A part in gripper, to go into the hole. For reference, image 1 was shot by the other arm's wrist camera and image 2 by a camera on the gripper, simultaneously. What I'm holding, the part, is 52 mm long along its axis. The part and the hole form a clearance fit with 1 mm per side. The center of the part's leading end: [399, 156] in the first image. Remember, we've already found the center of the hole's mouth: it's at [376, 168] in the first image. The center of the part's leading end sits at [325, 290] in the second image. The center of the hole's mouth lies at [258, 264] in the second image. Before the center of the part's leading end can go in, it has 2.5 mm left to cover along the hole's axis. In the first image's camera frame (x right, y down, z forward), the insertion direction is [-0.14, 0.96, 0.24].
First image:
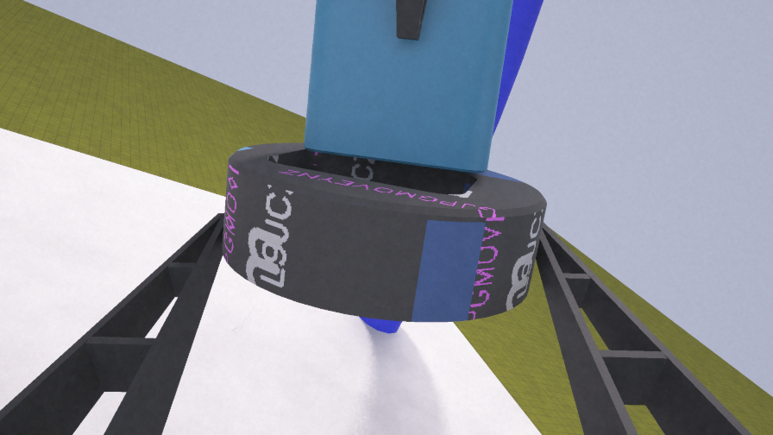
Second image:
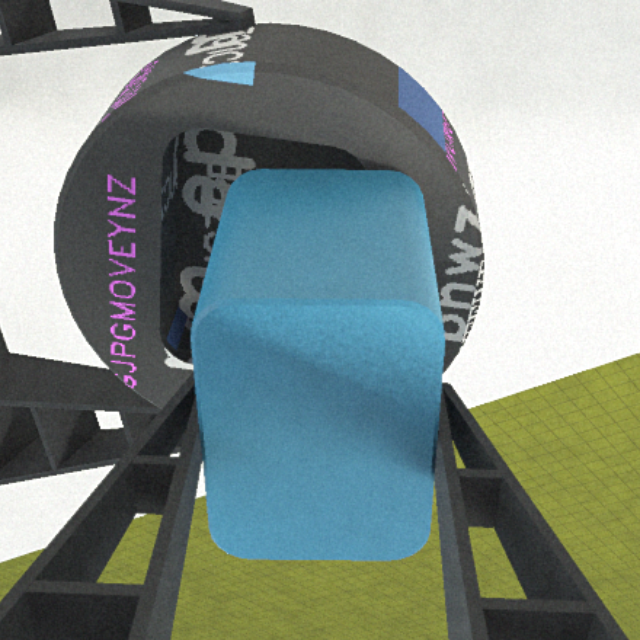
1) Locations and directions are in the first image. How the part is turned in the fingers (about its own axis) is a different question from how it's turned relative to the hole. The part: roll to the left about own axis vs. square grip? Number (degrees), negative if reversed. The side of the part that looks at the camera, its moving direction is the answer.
-2
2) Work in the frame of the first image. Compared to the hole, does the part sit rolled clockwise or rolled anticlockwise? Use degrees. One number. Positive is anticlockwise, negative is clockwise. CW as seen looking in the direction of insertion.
7
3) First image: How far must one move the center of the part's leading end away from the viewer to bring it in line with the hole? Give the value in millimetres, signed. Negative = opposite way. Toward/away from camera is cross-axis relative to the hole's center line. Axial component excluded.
-13.5
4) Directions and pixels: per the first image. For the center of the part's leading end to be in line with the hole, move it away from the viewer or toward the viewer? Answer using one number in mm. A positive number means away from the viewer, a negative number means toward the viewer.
-13.5
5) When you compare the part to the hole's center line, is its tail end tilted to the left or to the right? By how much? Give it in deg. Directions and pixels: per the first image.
Left, 1°
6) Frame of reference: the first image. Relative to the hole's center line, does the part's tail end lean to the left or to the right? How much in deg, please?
Left, 1°
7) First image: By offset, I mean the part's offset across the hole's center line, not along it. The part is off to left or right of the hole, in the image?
Right
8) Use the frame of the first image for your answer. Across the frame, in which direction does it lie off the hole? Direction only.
right
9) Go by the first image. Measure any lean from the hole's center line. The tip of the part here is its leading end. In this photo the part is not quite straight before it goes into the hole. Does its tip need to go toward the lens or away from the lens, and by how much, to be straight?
Away from the lens, 3°
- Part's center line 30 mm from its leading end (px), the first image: [411, 58]
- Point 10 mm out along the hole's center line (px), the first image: [381, 134]
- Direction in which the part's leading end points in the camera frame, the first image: [-0.12, 0.97, 0.20]
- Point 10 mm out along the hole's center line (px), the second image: [252, 288]
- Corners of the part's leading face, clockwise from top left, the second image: [228, 170], [421, 172], [409, 394], [242, 392]
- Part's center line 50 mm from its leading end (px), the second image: [319, 438]
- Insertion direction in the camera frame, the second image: [0.05, -0.58, 0.82]
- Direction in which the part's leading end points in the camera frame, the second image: [0.00, -0.56, 0.83]
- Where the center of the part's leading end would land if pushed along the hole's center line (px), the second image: [326, 284]
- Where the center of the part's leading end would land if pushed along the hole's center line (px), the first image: [398, 164]
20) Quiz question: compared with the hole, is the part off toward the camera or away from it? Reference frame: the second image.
Away from it
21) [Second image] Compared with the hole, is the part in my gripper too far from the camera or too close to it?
It's too far from the camera.
